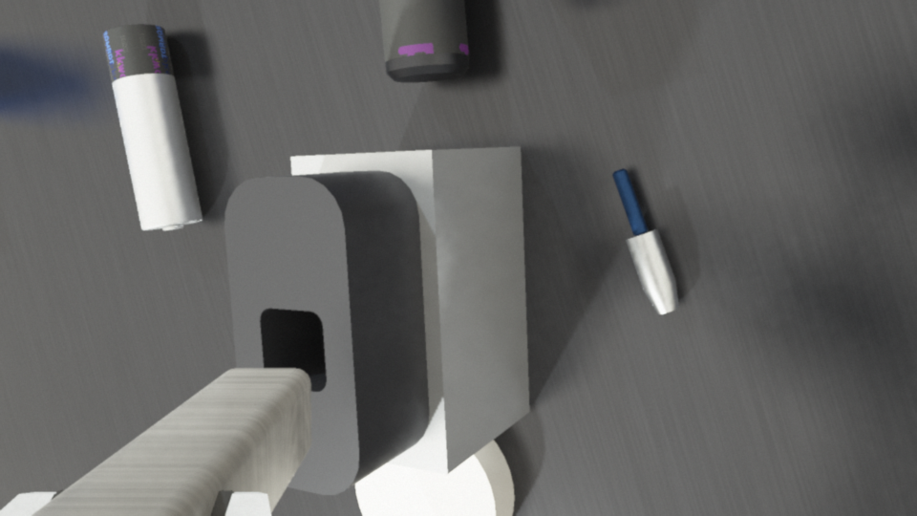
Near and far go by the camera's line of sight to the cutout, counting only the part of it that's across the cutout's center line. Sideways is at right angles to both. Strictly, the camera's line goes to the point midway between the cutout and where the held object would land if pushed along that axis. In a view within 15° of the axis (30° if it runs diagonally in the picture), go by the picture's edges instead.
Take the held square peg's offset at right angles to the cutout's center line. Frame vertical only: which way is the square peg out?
Toward the bottom

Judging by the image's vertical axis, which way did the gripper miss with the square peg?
Down

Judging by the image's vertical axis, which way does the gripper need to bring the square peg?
Up

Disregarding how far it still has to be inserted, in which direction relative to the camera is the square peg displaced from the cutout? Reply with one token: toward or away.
toward

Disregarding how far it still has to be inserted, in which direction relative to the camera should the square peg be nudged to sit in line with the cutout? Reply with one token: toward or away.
away

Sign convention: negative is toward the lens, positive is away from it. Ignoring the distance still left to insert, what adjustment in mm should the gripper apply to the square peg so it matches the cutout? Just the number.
6.1

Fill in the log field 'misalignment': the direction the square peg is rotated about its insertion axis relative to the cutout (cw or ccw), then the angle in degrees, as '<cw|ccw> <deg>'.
cw 1.7

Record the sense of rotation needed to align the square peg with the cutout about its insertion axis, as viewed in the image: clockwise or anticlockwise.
anticlockwise

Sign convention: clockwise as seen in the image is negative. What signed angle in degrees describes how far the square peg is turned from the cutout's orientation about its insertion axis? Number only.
-1.7

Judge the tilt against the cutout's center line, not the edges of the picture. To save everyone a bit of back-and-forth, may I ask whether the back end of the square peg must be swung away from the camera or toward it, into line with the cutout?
Away

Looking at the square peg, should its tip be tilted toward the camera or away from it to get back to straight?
toward
